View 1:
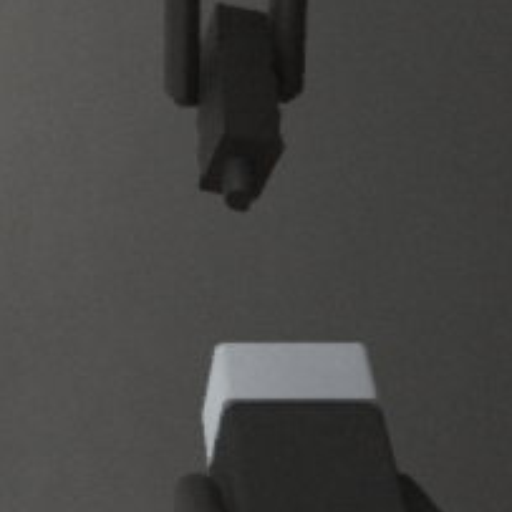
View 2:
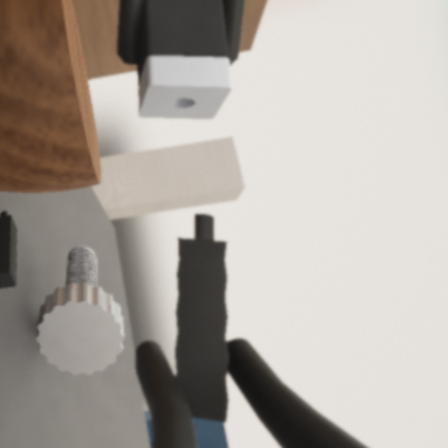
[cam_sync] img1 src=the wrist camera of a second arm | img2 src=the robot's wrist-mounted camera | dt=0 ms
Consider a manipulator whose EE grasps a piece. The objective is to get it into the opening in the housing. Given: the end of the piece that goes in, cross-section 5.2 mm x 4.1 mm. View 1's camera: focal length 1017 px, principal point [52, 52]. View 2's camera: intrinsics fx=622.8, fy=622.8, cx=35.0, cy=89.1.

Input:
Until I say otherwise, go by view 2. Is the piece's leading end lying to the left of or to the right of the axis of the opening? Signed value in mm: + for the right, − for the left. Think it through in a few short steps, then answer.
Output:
Tip at [201, 216], opening at [182, 103]
Gap along the axis ≈ 26.6 mm
Pushed straight in, it lands at [192, 97]
Its miss has a component of 9.9 px to the right
Scale that way ≈ 4.61 px/mm
Offset = 9.9 / 4.61 = 2.1 mm
So: +2.1

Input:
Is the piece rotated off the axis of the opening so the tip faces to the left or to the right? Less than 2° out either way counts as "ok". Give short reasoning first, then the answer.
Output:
Tip at [201, 216]
30 mm back along its center line: [200, 378]
If it were straight, that would be at [214, 380]
The difference has a component of 14.1 px to the left
At about 5.7 px/mm, that's 14.1 / 5.7 = 2.5 mm
Its tail end leans asin(2.5 / 30) = 5° that way, so its tip points to the right
So: right

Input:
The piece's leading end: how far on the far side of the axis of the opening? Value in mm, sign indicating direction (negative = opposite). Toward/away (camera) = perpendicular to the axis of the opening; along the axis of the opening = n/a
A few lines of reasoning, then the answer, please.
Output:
View 2: tip at [201, 216], opening at [182, 103]
View 1: tip at [242, 200], opening at [280, 383]
Let g be the gap along the axis, d the offset away from view 2's camera, and s the offset to the right in view 2
s ≈ 2.1 mm
In view 2 it looks 23.0 mm out along the axis: 0.91 g + 0.41 d = 23.0
In view 1 it looks 24.9 mm out along the axis: 0.87 g - 0.44 d + 0.23 s = 24.9
Solving: g = 26.6 mm, d = -2.9 mm
So: -2.9
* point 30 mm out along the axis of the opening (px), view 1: [246, 197]
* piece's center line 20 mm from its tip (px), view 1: [235, 101]
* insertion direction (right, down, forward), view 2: [0.04, -0.90, 0.43]
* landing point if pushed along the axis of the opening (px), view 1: [273, 368]

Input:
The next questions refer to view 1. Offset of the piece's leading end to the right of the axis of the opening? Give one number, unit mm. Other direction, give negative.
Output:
-0.6
